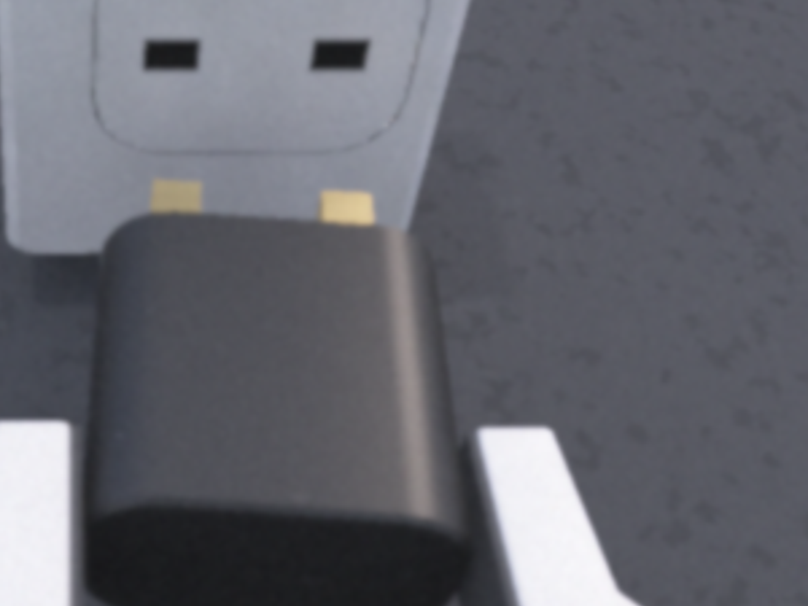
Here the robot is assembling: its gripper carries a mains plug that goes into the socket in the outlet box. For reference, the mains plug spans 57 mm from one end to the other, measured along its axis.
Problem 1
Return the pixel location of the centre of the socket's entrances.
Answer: (255, 55)
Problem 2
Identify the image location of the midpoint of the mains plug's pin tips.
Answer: (259, 194)
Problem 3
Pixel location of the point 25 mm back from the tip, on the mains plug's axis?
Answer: (262, 339)
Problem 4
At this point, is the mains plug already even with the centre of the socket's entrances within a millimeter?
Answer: No
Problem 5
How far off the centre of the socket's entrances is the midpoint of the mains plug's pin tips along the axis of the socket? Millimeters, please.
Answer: 13.0 mm
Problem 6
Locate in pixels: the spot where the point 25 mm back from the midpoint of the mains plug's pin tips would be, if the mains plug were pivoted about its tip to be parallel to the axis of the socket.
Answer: (278, 338)
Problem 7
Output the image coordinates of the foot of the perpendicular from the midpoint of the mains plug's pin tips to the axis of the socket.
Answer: (264, 120)
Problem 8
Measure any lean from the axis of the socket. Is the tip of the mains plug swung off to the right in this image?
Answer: Yes.
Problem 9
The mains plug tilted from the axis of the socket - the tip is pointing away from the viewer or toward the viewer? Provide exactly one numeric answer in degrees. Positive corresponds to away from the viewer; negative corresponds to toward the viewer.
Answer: 0
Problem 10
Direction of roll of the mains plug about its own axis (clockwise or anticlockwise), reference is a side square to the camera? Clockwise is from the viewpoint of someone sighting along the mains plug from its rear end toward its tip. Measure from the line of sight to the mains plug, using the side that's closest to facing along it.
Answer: Clockwise
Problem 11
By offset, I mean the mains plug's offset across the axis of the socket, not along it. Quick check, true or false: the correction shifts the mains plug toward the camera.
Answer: True
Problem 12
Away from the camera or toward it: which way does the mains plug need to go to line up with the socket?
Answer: toward
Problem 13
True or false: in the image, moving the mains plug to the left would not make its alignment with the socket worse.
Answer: False
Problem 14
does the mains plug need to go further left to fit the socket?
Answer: no
